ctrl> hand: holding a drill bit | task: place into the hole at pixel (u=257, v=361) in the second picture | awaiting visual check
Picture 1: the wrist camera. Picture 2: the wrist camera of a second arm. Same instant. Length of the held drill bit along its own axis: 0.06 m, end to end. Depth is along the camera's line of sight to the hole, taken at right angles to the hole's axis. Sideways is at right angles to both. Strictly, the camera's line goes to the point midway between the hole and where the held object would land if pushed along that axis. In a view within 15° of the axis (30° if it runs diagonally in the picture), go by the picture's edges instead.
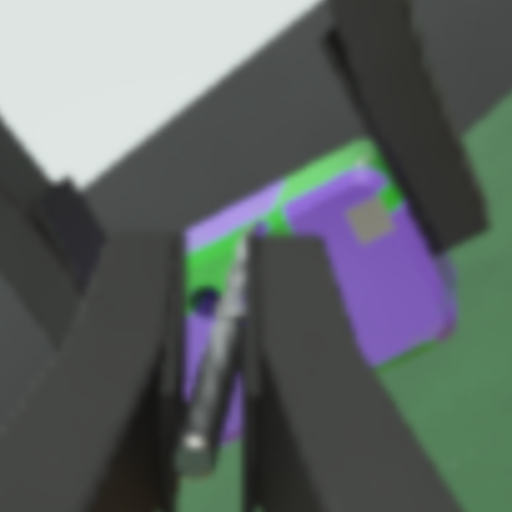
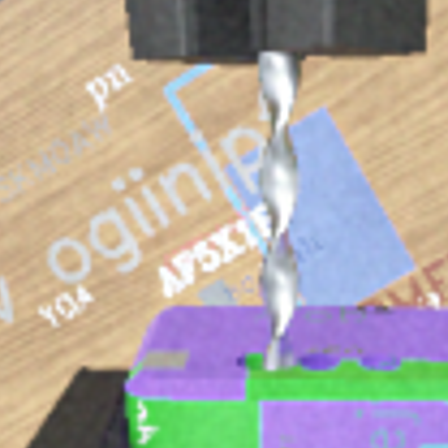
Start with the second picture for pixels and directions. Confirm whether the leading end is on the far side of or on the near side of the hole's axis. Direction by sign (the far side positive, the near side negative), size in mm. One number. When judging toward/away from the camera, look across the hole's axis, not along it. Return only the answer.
-5.4
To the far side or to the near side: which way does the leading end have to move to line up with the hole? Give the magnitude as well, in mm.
5.4 mm to the far side
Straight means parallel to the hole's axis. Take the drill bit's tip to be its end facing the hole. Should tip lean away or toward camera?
away
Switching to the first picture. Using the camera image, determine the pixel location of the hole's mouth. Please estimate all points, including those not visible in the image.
(298,255)
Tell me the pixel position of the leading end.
(258,232)
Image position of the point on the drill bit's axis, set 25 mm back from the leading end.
(236,308)
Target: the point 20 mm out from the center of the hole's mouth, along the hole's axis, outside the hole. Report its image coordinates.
(280,302)
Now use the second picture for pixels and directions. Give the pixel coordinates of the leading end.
(279,366)
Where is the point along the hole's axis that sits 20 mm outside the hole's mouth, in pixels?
(253,178)
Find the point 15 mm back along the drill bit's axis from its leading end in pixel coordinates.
(279,221)
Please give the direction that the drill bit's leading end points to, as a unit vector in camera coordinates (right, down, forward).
[-0.01, 0.92, 0.39]
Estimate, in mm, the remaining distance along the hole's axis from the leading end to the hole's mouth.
1.7 mm
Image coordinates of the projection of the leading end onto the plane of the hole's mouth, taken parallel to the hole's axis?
(279,381)
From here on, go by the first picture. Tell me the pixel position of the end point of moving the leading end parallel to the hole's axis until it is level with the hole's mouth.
(259,228)
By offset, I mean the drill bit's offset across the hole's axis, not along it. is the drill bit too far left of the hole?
yes
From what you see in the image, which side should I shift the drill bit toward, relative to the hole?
The right
